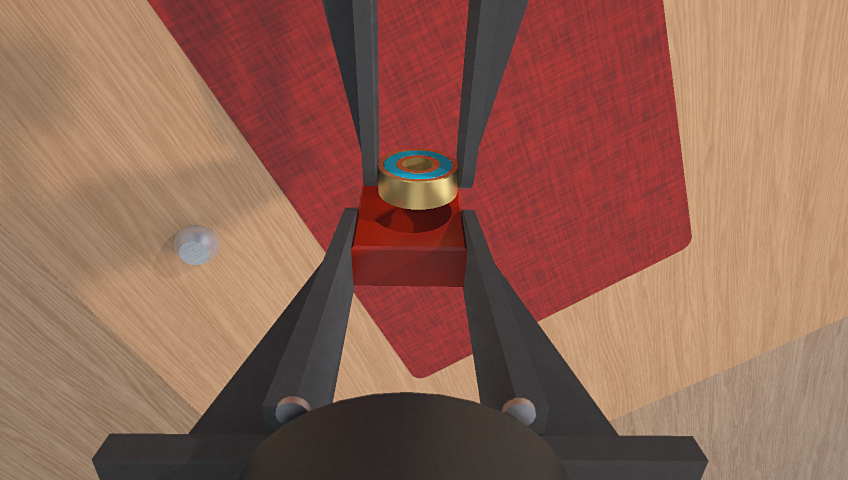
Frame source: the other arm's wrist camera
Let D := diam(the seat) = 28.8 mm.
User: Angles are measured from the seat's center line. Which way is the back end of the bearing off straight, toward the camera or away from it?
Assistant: Away from the camera, by 2°.
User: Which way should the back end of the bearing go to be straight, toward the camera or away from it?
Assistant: Toward the camera, by 2°.
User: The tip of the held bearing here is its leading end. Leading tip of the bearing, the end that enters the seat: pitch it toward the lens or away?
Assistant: Away
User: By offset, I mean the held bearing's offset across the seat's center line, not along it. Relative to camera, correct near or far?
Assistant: Near
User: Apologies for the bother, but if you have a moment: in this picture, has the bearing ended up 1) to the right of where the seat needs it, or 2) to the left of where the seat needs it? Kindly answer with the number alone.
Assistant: 1
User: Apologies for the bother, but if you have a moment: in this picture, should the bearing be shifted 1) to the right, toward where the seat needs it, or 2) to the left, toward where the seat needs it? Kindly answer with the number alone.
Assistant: 2
